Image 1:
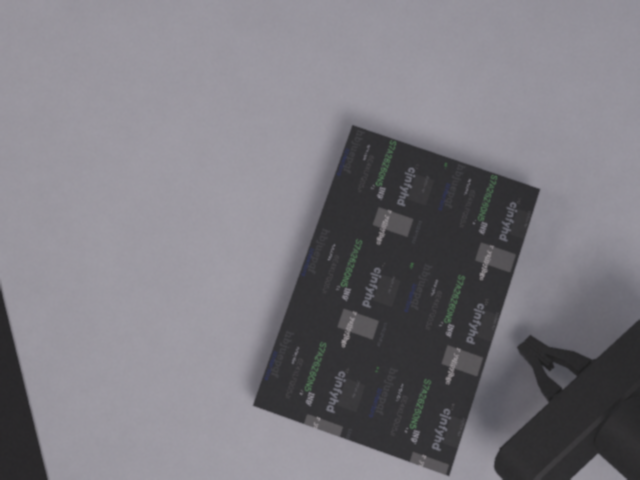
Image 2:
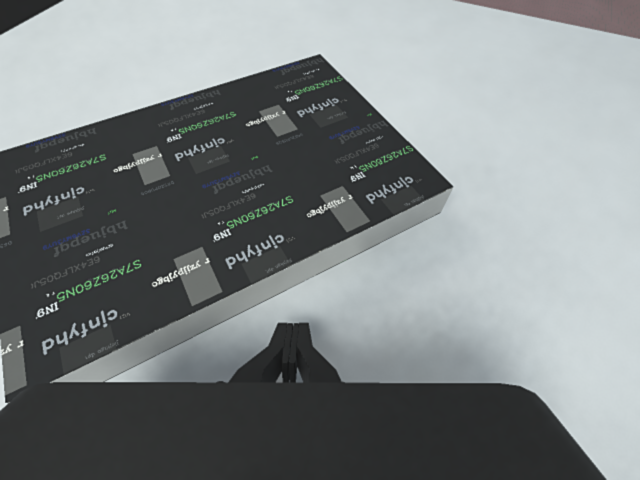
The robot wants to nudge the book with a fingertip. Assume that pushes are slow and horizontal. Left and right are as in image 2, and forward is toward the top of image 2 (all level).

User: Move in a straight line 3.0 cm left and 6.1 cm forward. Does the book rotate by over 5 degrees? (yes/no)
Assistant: no

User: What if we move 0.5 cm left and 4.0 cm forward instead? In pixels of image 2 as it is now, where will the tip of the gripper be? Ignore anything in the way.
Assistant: (287, 253)

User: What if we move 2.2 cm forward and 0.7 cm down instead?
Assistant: (296, 292)
